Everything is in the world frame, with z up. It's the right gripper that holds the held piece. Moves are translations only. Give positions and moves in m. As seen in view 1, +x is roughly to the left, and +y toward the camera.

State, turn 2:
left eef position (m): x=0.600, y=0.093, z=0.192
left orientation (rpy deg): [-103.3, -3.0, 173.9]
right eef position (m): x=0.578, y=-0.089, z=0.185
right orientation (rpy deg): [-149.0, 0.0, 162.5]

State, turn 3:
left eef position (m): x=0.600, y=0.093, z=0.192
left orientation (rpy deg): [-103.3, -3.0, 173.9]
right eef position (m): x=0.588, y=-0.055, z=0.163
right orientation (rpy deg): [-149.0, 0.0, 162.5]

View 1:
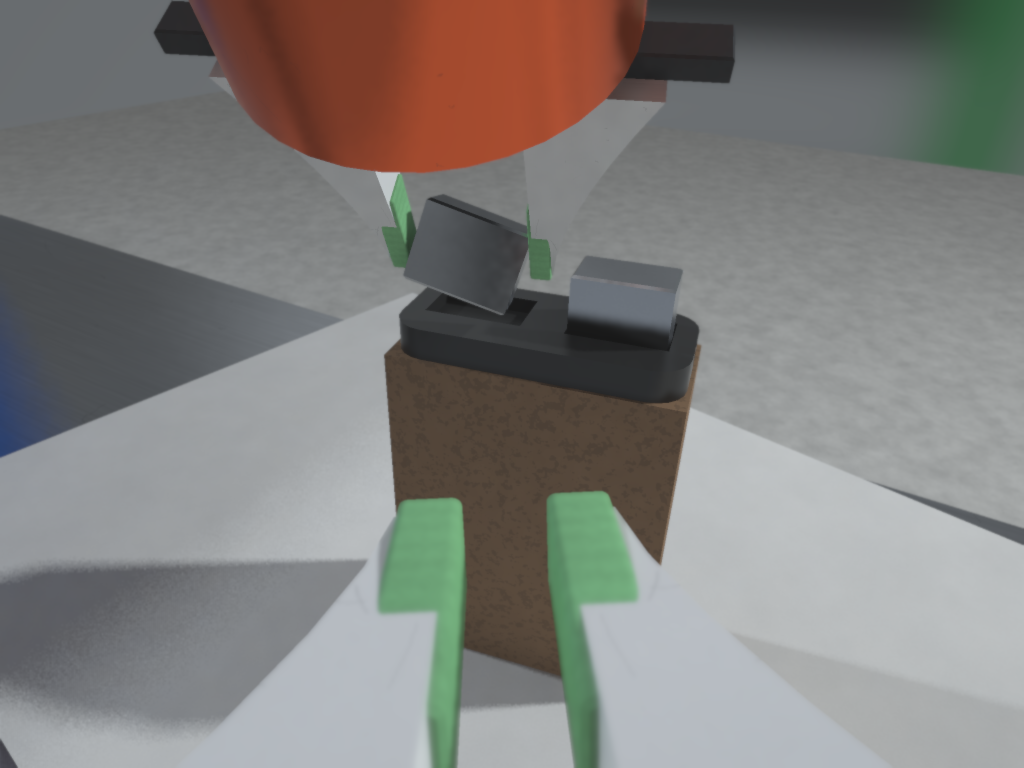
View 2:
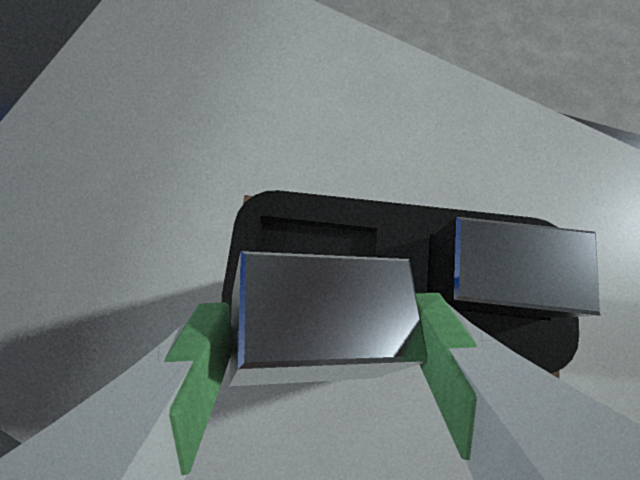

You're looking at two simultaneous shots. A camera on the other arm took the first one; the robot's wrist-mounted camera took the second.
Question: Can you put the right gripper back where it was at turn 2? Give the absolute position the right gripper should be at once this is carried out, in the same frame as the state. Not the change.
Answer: x=0.578, y=-0.089, z=0.185

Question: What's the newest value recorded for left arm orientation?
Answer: [-103.3, -3.0, 173.9]

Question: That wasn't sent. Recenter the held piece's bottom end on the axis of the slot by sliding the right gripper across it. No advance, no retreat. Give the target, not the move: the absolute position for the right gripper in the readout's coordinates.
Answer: x=0.579, y=-0.074, z=0.163

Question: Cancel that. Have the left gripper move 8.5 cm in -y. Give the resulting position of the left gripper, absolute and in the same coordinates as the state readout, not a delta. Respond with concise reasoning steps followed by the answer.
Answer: Now at x=0.600, y=0.093, z=0.192
Move by x=0.000, y=-0.085, z=0.000
x: 0.600 + 0.000 = 0.600
y: 0.093 - 0.085 = 0.008
z: 0.192 + 0.000 = 0.192
So: x=0.600, y=0.008, z=0.192
